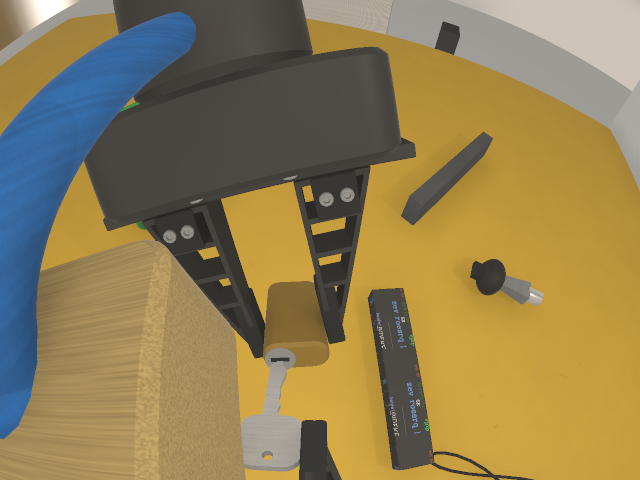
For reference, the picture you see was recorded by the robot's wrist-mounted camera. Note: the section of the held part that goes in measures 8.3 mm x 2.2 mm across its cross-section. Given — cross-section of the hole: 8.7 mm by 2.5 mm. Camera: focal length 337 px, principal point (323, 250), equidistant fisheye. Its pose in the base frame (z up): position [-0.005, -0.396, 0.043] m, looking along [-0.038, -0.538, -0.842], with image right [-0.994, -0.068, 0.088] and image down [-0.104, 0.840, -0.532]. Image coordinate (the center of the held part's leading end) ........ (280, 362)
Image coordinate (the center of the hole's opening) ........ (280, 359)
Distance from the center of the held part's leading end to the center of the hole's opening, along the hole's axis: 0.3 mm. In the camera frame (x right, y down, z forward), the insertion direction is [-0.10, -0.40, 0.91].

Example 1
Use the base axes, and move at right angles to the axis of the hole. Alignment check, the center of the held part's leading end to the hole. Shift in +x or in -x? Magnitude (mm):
+x, 0.1 mm
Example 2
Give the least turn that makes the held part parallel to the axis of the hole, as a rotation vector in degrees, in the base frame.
[0, -3, 4]
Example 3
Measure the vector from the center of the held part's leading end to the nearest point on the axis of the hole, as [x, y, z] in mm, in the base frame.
[0.1, -1.0, 1.4]
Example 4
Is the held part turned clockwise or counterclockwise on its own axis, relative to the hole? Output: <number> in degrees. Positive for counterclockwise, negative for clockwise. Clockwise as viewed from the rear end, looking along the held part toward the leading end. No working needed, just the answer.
0
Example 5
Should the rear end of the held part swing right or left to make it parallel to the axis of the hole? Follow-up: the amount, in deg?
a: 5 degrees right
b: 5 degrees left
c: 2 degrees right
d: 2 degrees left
a
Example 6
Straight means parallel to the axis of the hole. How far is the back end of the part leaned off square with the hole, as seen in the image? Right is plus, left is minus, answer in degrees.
-5°
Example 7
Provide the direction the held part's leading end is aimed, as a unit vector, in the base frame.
[0.02, -0.83, -0.56]
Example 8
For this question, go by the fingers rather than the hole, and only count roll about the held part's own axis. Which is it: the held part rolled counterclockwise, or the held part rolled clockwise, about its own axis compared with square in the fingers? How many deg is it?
0 degrees
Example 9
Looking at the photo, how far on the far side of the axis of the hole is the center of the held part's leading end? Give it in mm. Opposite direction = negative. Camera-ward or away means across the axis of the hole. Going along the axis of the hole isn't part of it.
1.7
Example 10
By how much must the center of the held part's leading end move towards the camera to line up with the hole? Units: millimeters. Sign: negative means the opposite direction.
1.7
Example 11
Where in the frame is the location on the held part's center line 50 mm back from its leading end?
(268, 453)
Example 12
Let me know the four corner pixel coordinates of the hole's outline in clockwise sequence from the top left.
(270, 358), (289, 357), (289, 361), (271, 361)
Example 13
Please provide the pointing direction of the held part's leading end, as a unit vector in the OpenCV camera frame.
[-0.01, -0.39, 0.92]
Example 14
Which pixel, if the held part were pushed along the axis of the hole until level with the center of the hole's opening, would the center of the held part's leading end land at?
(280, 362)
